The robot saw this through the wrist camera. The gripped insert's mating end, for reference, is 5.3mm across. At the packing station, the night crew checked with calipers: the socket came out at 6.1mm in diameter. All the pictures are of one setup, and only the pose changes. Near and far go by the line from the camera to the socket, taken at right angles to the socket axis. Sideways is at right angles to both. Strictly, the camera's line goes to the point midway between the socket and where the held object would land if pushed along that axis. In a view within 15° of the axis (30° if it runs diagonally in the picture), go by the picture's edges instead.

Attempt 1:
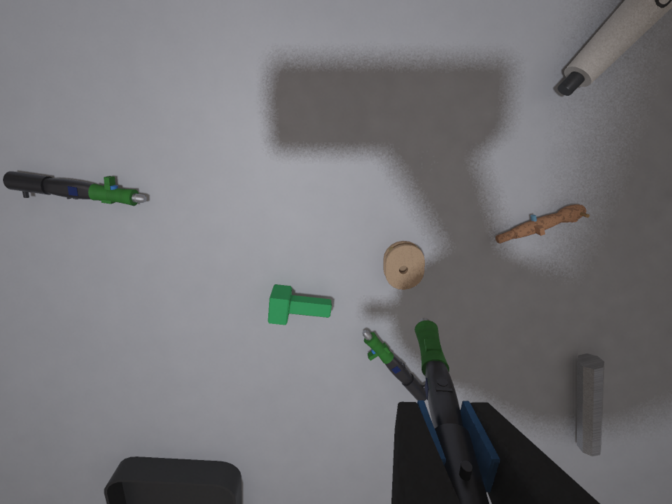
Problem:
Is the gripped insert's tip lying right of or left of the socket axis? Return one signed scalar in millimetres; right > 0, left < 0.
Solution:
-3
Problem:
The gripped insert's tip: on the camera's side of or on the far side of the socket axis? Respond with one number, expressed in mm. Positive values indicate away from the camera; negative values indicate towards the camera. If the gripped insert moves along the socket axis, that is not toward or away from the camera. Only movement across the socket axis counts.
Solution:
-5
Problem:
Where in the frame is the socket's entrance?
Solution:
(403, 269)

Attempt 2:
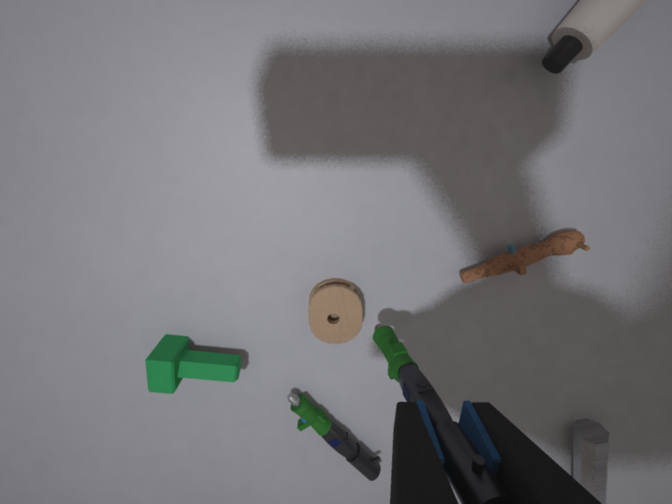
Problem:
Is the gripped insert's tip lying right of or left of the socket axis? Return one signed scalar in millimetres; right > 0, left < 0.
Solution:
21
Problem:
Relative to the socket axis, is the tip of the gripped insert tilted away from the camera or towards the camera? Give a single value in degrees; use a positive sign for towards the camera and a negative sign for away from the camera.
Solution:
2
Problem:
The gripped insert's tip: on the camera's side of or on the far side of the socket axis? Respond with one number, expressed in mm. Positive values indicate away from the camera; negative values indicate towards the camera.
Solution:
6
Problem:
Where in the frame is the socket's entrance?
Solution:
(333, 318)

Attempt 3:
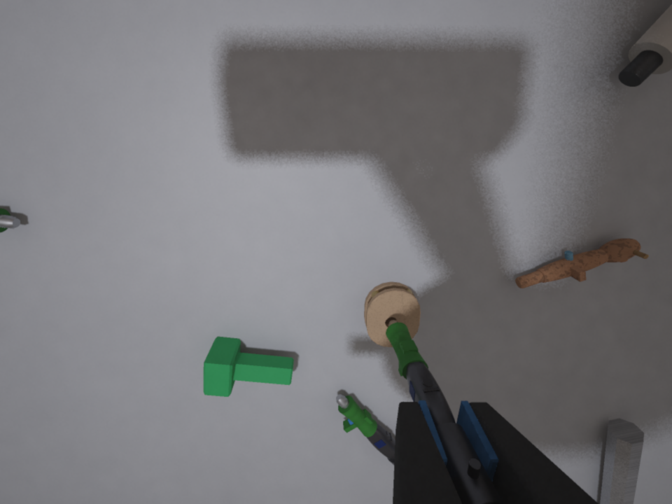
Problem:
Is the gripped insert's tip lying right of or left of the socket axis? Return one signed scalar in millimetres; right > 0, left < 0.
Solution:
1
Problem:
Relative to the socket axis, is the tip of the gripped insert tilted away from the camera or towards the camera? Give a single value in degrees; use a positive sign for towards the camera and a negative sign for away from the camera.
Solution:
3
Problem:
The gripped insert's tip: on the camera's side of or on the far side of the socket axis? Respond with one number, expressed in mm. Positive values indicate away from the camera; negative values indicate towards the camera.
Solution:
-1
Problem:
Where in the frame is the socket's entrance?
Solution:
(391, 322)

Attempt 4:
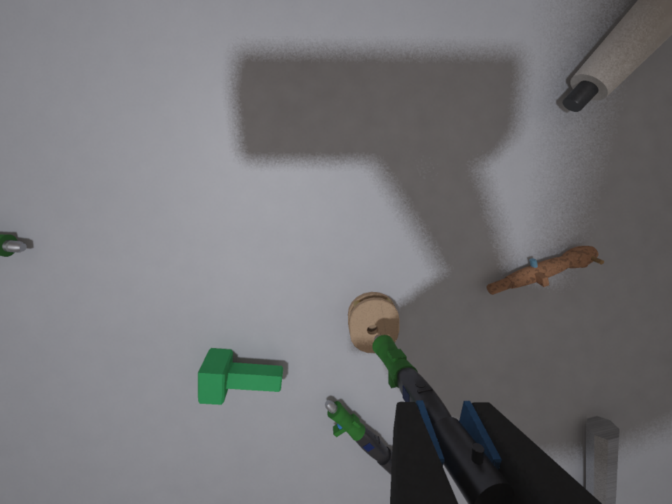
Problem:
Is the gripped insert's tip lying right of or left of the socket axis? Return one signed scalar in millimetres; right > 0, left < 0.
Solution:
1
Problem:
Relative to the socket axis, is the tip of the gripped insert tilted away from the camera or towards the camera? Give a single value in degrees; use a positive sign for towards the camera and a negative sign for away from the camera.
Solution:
-2
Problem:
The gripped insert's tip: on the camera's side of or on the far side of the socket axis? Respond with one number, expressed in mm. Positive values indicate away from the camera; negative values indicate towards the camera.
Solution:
-3
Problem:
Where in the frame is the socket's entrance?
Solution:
(372, 329)

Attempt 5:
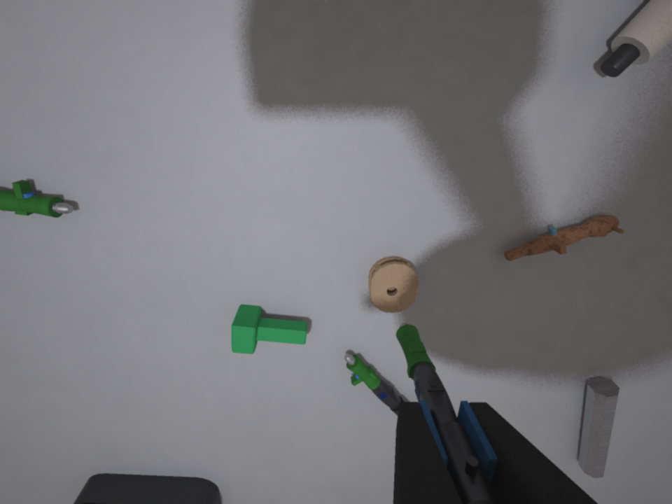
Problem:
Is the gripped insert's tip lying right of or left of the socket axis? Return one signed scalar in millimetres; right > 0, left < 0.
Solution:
0
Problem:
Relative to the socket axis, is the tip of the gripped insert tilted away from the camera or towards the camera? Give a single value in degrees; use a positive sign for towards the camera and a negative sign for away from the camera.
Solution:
-5
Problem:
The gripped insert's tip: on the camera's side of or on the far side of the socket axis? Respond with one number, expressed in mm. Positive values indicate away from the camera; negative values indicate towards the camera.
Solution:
2
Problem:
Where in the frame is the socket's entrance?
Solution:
(392, 291)

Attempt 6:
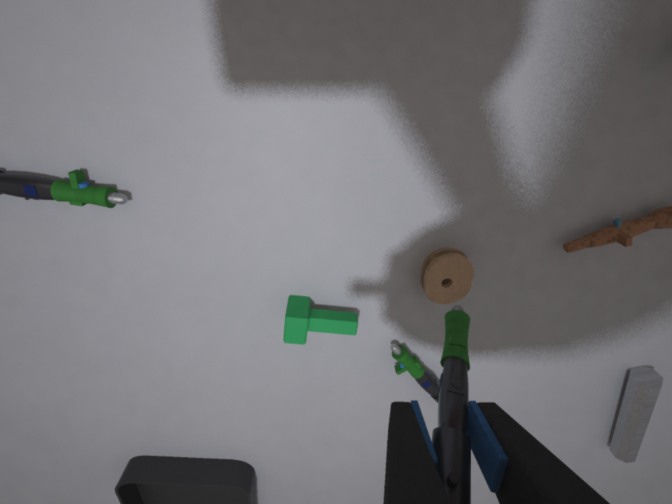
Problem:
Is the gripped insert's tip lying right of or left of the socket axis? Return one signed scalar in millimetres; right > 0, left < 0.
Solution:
-1
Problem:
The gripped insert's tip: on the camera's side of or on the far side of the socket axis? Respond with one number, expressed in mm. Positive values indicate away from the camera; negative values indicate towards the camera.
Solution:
-10
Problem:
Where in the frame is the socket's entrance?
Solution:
(446, 283)

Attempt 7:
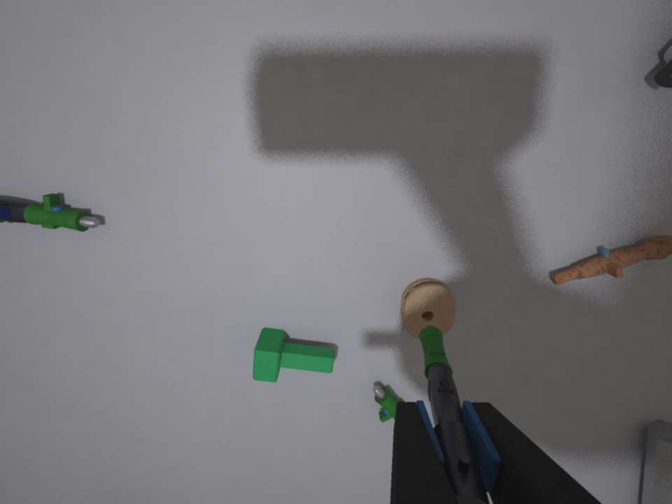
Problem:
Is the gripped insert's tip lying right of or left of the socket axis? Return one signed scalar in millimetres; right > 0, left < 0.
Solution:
-2
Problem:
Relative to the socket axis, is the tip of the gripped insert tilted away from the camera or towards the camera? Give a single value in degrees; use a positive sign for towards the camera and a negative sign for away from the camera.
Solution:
-5
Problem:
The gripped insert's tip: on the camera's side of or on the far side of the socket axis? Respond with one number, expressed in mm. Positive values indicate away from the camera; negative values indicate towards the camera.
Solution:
-2
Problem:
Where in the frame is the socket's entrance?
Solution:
(427, 316)

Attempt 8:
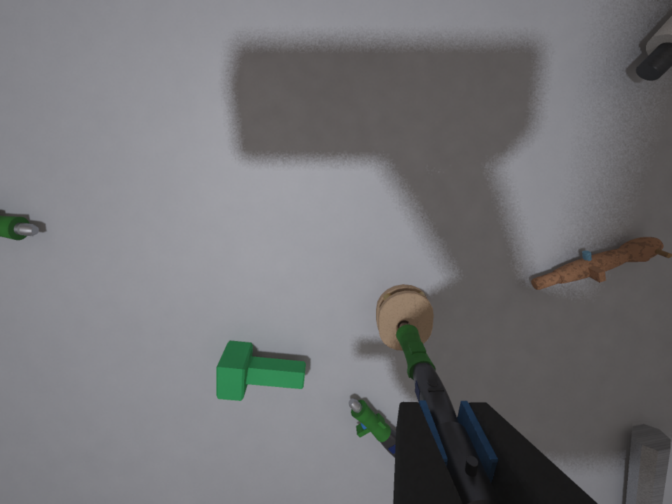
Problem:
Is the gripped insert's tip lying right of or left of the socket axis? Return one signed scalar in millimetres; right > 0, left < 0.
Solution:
0
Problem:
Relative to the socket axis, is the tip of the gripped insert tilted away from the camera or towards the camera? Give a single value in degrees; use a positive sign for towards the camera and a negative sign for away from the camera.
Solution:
0
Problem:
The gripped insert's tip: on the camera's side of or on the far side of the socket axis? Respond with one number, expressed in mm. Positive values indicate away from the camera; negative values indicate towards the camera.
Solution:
0
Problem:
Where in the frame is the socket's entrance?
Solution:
(403, 325)
